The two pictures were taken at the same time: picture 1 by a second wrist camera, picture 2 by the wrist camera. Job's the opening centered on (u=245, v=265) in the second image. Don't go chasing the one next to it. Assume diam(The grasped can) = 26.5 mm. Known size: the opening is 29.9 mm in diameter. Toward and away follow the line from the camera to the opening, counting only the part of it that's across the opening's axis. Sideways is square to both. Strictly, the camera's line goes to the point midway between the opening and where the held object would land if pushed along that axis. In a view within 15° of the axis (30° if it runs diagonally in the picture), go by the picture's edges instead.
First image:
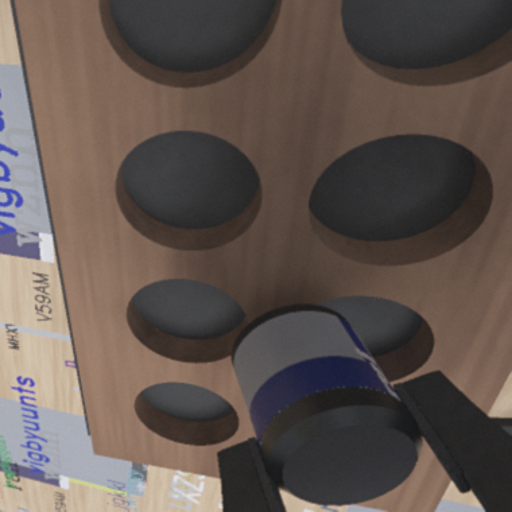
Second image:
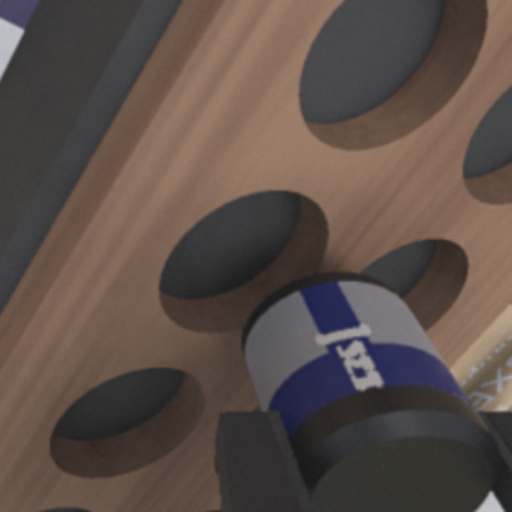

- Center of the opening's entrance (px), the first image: (357, 343)
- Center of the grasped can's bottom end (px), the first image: (288, 343)
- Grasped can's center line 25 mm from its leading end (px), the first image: (340, 449)
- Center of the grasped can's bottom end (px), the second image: (319, 325)
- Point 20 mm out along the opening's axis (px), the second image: (321, 367)
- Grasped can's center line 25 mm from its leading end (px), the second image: (389, 469)
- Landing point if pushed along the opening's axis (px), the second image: (298, 298)
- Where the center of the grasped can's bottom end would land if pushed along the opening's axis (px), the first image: (286, 323)

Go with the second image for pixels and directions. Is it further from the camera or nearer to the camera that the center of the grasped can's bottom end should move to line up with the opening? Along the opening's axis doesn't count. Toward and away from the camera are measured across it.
Nearer

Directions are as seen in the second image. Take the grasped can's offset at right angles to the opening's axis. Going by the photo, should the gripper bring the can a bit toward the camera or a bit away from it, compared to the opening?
A bit toward the camera, 15.6 mm.

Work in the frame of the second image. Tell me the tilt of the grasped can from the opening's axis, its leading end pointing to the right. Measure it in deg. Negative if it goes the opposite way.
+11

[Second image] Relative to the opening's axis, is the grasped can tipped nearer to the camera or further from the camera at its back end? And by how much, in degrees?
Nearer, 11°

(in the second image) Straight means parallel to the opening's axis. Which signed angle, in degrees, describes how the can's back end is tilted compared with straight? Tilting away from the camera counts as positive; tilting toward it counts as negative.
-11°

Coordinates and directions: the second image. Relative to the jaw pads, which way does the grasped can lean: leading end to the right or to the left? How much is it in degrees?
0°

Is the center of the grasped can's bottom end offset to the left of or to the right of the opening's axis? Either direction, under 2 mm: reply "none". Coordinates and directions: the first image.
Left

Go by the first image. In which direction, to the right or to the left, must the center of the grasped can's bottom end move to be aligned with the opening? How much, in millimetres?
Right, 14.0 mm
